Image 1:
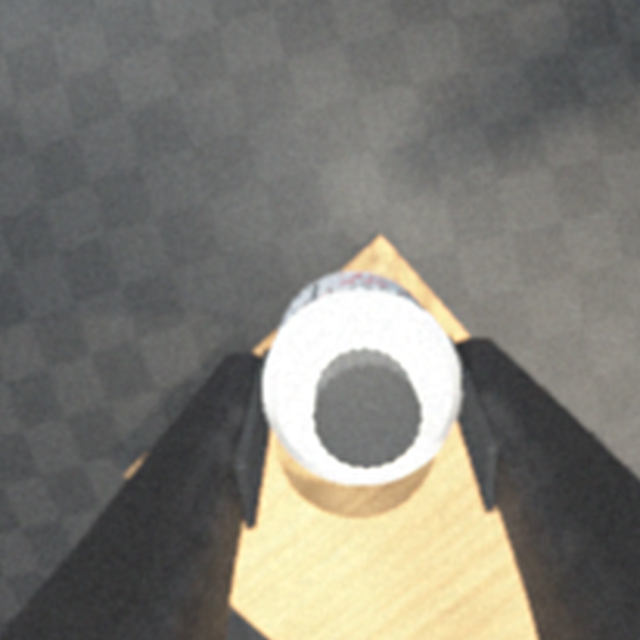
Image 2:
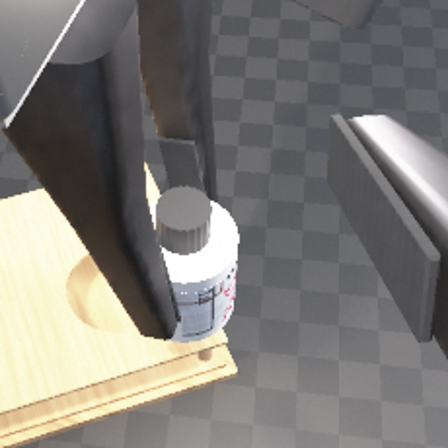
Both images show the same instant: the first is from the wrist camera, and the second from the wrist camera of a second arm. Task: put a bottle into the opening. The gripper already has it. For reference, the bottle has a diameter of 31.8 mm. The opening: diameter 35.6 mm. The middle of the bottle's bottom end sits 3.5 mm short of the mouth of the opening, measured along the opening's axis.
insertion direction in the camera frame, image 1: [-0.03, -0.29, 0.96]
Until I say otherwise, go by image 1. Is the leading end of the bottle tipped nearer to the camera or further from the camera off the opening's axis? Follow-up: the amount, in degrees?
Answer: 0 degrees
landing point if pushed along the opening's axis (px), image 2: [184, 308]
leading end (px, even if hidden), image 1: [355, 346]
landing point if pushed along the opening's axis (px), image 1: [355, 342]
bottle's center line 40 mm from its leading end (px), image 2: [183, 228]
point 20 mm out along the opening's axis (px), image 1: [358, 480]
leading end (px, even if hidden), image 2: [184, 302]
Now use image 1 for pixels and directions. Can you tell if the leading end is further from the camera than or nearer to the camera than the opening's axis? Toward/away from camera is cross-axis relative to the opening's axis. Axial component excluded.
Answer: nearer
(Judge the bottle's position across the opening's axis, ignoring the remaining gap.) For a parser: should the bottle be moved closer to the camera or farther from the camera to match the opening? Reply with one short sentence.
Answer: It should be moved farther from the camera.
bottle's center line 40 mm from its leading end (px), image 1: [364, 399]
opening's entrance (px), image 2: [119, 286]
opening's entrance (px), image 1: [356, 446]
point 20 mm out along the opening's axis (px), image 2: [115, 251]
